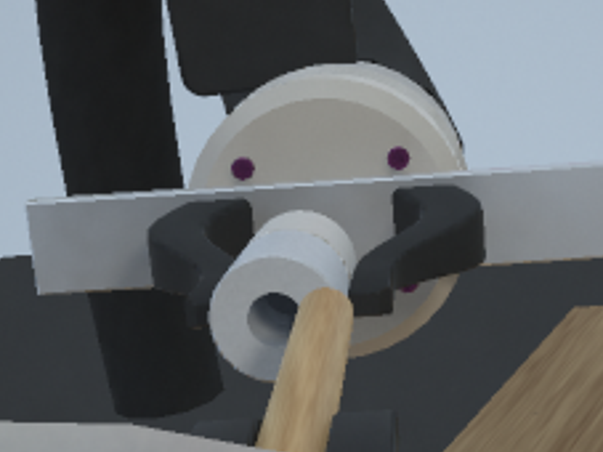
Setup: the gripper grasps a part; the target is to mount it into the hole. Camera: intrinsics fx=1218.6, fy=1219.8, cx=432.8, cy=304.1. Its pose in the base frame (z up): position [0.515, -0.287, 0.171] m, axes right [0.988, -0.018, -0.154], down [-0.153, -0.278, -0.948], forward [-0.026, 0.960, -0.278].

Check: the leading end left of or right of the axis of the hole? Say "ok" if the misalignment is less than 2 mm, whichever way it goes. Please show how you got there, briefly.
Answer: Leading end at [326, 314], hole at [275, 319]
Gap along the axis ≈ 11.6 mm
Pushed straight in, it lands at [332, 295]
Its miss has a component of 57.9 px right
Scale that way ≈ 6.93 px/mm
Offset = 57.9 / 6.93 = 8.4 mm
Answer: right
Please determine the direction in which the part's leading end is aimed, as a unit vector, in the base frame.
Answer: [0.01, 1.00, 0.03]
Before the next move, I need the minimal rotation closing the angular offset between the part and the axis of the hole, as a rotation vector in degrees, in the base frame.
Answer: [-5, 0, 1]
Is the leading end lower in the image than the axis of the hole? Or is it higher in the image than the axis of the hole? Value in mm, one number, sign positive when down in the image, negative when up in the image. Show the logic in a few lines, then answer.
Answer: Leading end at [326, 314], hole at [275, 319]
Gap along the axis ≈ 11.6 mm
Pushed straight in, it lands at [332, 295]
Its miss has a component of 24.4 px up in the image
Scale that way ≈ 6.75 px/mm
Offset = 24.4 / 6.75 = 3.6 mm
Answer: -3.6
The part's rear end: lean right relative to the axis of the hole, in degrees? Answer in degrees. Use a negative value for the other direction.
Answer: 0
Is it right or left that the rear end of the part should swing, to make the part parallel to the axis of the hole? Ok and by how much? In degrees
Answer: 0°
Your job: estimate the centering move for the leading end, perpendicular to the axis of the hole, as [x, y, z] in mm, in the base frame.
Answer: [-8.8, -0.1, -2.3]
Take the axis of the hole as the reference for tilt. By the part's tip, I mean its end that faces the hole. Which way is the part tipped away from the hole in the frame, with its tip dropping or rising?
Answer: rising
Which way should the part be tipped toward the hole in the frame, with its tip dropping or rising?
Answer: dropping
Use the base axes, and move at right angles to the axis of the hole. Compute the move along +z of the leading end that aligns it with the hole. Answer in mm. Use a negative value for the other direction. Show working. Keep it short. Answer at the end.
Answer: Move right ≈ -8.3 mm, along [0.99, -0.01, -0.15]
Move down in the image ≈ 3.6 mm, along [-0.15, -0.05, -0.99]
z: -8.3 × -0.15 + 3.6 × -0.99 = -2.3 mm
Answer: -2.3
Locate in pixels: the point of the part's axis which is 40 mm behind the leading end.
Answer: [297, 434]
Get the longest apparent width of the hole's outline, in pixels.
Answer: 56 px
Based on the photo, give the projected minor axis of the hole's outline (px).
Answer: 53 px
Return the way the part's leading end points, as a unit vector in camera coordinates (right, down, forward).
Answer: [-0.01, -0.30, 0.95]
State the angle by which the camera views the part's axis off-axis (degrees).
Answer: 19°
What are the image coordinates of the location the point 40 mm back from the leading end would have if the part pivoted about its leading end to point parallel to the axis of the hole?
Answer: [296, 405]
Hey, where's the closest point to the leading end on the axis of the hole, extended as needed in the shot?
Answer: [264, 340]
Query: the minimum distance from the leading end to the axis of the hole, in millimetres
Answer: 9.1 mm
